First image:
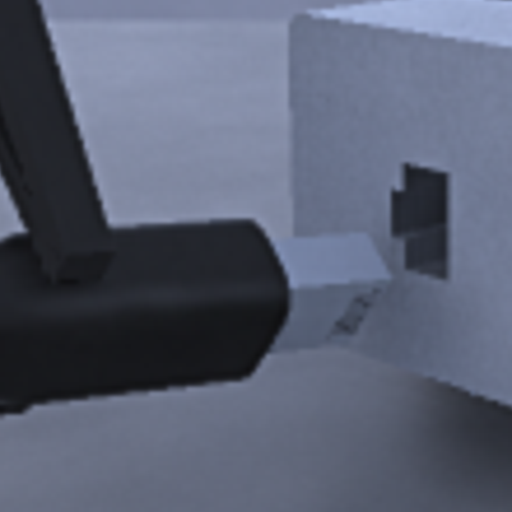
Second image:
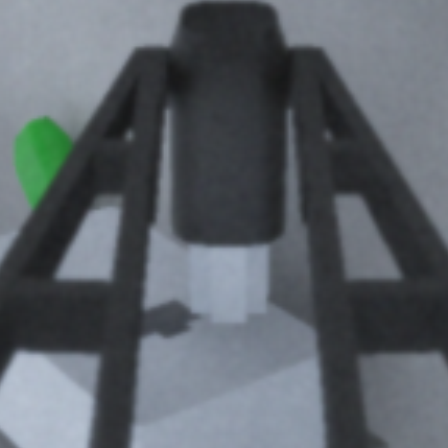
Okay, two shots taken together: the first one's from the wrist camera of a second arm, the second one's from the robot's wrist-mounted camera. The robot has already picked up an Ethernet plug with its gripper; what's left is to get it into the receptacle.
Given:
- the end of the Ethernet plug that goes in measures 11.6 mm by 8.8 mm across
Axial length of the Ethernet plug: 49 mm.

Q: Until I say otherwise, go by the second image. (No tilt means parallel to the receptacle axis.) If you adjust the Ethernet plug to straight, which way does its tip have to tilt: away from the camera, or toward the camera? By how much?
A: Toward the camera, 7.8 degrees
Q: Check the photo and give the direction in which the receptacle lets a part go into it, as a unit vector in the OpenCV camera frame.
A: [-0.03, 0.97, 0.24]
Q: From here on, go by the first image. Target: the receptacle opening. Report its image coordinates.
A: (425, 221)
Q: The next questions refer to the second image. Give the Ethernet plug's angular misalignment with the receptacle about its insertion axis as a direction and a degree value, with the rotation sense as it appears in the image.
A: clockwise 38.4 deg
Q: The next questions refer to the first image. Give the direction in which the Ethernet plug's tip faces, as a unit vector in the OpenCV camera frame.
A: [0.82, -0.03, 0.57]
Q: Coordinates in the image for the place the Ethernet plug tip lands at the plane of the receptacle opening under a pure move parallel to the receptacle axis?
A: (383, 282)
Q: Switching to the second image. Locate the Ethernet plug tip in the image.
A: (228, 301)
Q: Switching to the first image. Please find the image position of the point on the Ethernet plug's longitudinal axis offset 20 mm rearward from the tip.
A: (207, 302)
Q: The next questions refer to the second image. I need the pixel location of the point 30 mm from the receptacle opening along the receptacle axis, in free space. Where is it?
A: (161, 143)
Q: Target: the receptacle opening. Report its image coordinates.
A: (158, 318)
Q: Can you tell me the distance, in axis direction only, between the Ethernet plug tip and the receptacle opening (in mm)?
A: 4 mm
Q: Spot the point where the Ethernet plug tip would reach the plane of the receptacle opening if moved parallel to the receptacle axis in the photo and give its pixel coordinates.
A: (227, 322)
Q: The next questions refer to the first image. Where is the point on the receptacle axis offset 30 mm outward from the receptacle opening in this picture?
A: (207, 275)
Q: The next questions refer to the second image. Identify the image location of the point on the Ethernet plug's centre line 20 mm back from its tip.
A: (228, 193)
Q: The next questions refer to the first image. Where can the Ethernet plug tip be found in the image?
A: (358, 288)
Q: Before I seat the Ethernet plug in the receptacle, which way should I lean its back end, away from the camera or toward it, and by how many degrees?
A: Toward the camera, by 2.3 degrees.
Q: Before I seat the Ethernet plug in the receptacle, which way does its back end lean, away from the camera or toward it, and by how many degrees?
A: Away from the camera, by 2.3 degrees.
